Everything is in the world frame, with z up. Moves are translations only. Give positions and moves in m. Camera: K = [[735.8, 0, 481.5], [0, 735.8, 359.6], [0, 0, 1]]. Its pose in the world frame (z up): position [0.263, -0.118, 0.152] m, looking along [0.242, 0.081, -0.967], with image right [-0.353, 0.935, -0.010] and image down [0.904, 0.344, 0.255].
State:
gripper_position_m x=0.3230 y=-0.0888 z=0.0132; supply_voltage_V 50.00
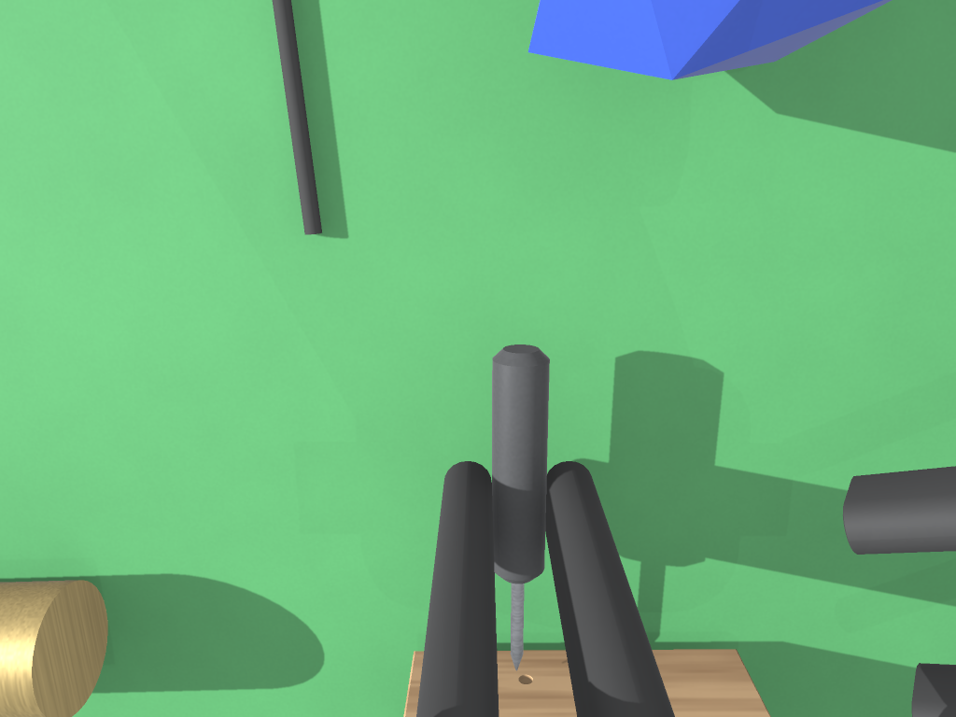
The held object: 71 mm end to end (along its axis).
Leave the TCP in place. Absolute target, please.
x=0.3230 y=-0.0888 z=0.0132
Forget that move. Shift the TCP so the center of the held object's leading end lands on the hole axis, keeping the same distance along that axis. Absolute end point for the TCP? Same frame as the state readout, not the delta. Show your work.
Now at x=0.3230 y=-0.0888 z=0.0132
Move by x=-0.0007 y=0.0019 z=-0.0001
x: 0.3230 - 0.0007 = 0.3223
y: -0.0888 + 0.0019 = -0.0869
z: 0.0132 - 0.0001 = 0.0131
Answer: x=0.3223 y=-0.0869 z=0.0131
